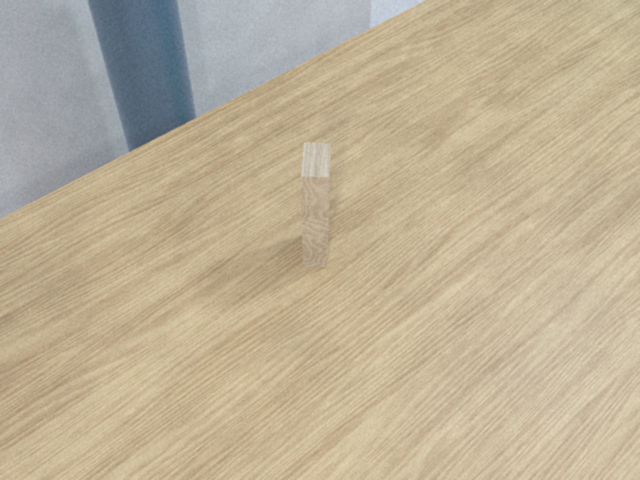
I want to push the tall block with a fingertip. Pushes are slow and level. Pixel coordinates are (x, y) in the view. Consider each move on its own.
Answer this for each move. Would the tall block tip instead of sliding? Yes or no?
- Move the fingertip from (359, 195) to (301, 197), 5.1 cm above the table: Yes
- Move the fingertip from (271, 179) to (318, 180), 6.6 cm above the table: Yes
